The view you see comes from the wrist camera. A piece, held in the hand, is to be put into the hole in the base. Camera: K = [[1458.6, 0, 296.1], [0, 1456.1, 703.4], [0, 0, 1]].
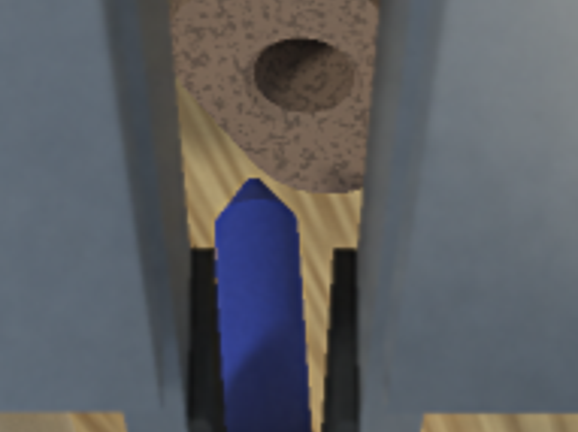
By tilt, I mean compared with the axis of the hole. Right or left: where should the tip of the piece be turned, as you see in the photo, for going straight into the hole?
right
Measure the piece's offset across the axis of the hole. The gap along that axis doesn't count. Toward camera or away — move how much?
5 mm toward the camera.
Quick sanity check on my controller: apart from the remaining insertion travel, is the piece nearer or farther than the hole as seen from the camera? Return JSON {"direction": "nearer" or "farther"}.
{"direction": "farther"}
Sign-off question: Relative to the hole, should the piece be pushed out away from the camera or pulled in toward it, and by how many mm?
In toward the camera, 5 mm
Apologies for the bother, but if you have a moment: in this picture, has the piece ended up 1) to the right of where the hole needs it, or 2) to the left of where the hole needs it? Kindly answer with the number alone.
2
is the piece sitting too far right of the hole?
no
